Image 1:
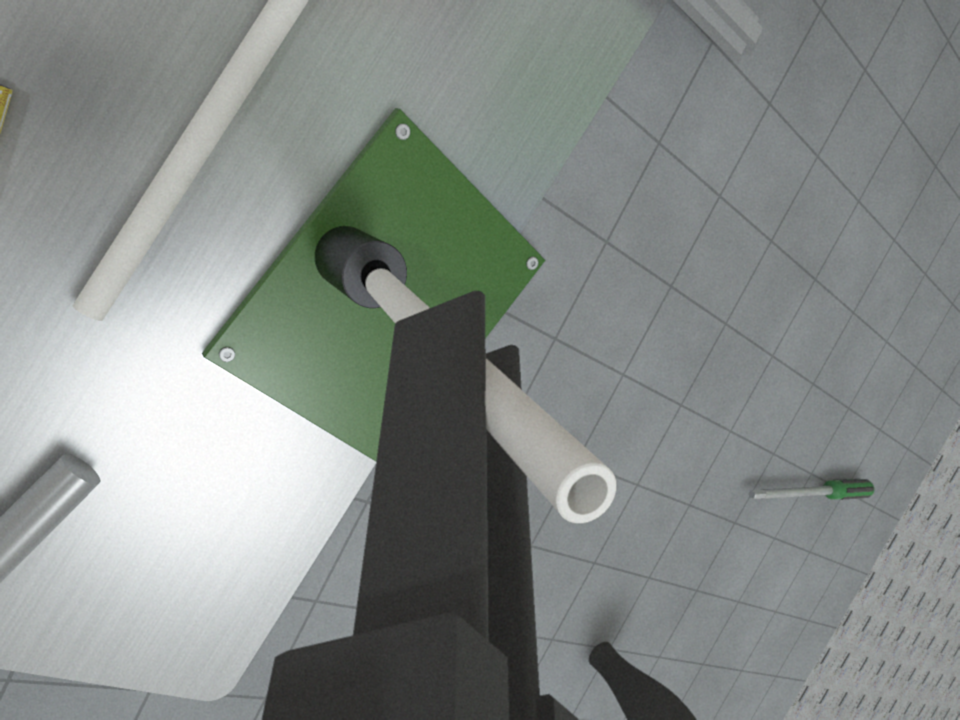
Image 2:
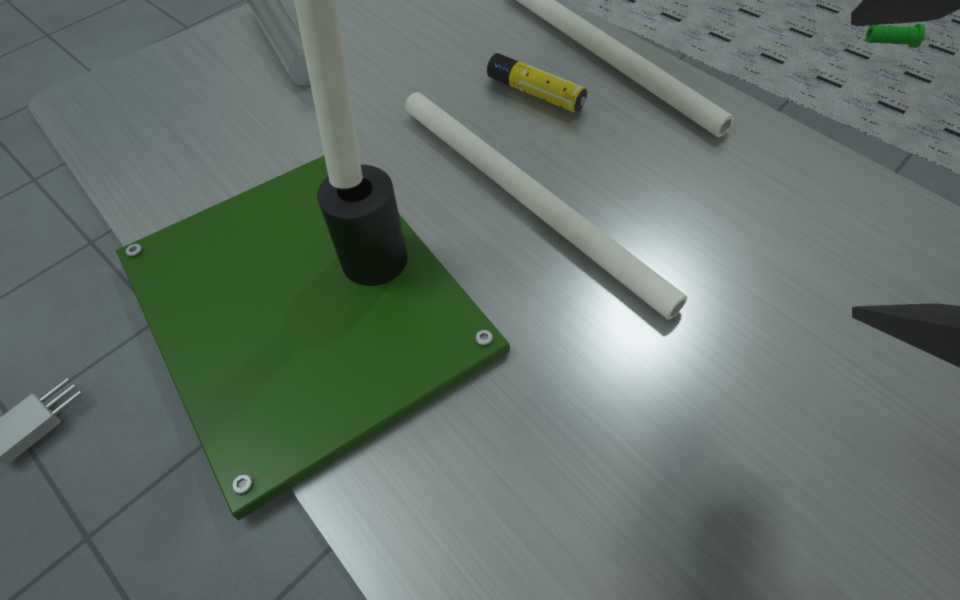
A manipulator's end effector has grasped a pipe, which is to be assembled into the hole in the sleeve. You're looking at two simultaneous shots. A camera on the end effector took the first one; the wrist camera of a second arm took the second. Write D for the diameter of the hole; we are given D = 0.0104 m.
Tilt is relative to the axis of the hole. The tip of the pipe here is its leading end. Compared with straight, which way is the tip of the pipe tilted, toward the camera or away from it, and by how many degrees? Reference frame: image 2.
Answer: Toward the camera, 7°
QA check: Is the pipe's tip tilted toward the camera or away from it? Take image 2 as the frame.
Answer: The tip is tilted 7° toward the camera.
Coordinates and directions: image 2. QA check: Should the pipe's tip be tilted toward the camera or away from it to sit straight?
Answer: The tip should be tilted 7° away from the camera.
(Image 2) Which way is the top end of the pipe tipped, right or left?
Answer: It's tipped right.
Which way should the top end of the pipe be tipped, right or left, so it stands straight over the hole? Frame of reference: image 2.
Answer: It should be tipped left.
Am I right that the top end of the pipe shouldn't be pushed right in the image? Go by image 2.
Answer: Yes
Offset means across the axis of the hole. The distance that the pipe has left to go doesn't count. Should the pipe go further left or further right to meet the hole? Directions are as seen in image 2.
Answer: right
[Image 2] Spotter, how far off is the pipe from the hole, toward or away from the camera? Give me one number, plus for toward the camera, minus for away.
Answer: -1 mm
